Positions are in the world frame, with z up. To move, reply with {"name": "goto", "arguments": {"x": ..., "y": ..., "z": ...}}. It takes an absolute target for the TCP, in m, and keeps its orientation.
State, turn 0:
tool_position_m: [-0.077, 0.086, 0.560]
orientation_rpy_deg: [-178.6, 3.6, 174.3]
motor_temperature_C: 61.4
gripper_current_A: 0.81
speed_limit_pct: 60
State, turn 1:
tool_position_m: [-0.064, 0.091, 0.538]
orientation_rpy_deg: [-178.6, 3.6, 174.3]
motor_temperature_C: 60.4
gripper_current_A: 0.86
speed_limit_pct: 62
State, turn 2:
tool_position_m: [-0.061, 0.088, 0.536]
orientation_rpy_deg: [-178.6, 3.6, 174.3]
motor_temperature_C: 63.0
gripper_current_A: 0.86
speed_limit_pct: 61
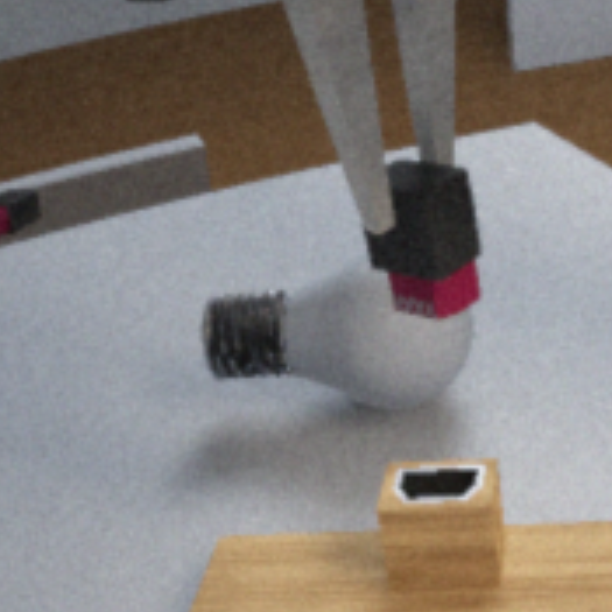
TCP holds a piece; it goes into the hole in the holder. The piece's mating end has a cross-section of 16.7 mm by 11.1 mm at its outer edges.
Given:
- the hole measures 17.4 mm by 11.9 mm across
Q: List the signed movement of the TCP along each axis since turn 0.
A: [0.016, 0.002, -0.024]
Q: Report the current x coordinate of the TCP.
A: -0.061 m
